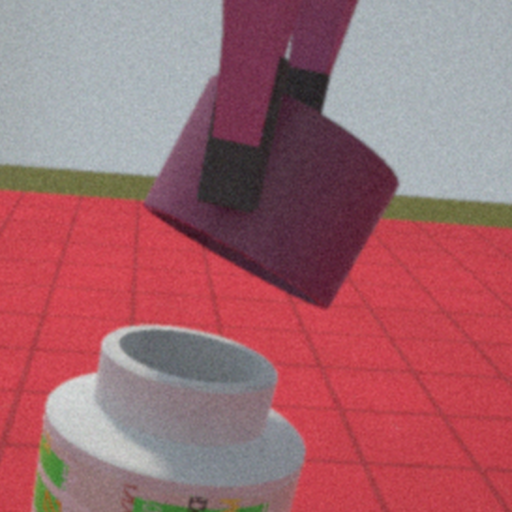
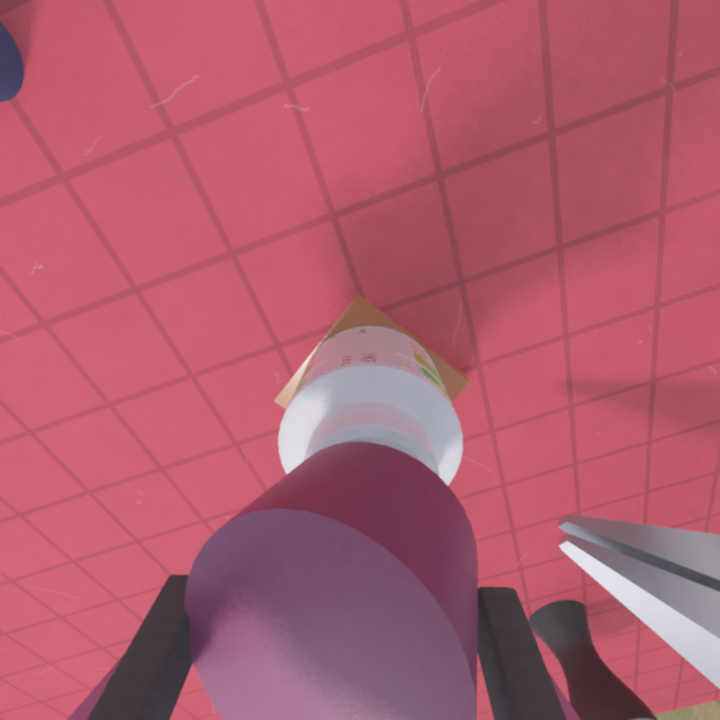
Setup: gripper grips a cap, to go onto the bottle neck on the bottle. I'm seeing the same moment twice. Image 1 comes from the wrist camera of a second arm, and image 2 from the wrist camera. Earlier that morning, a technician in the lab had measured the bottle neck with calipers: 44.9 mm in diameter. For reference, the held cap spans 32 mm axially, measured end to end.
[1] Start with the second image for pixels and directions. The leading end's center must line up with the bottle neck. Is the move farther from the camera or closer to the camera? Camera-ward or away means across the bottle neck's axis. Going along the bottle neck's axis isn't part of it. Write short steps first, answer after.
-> The second image: leading end at (369, 541), bottle neck at (369, 485)
The first image: leading end at (235, 258), bottle neck at (191, 354)
Let g be the gap along the axis, d the offset away from the second image's camera, and s the offset to the right in the second image
s ≈ 0.0 mm
In the second image it looks 12.7 mm out along the axis: 0.66 g + 0.75 d = 12.7
In the first image it looks 24.3 mm out along the axis: 0.95 g + 0.06 d - 0.3 s = 24.3
Solving: g = 26.0 mm, d = -5.9 mm
=> Farther
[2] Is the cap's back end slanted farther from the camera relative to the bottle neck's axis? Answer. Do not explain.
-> No
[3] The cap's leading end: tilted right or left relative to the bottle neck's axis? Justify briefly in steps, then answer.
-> Leading end at (369, 541)
30 mm back along its center line: (314, 650)
If it were straight, that would be at (368, 696)
The difference has a component of 53.9 px left
At about 6.1 px/mm, that's 53.9 / 6.1 = 8.8 mm
Its back end leans asin(8.8 / 30) = 17° that way, so its leading end points right
=> Right
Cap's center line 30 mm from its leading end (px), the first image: (298, 143)
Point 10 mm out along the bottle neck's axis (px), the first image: (199, 316)
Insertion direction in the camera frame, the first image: [-0.19, 0.90, 0.39]
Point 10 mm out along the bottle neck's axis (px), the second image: (369, 509)
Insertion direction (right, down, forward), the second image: [0.03, -0.37, 0.93]
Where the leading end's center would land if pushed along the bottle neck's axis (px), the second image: (369, 470)
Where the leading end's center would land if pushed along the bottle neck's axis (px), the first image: (213, 360)
